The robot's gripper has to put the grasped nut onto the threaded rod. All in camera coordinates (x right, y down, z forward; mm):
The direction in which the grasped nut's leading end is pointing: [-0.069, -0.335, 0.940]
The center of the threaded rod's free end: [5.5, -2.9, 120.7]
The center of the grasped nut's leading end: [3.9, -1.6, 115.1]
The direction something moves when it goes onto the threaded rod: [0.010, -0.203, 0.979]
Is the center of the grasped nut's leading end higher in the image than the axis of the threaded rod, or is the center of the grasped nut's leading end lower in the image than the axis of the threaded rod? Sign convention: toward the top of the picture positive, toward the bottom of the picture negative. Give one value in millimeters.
0
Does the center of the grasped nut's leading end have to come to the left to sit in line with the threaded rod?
No
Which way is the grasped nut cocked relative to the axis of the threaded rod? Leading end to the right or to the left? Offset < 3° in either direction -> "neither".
Left
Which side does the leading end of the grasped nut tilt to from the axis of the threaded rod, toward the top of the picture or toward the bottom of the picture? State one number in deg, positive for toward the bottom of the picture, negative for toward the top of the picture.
-8
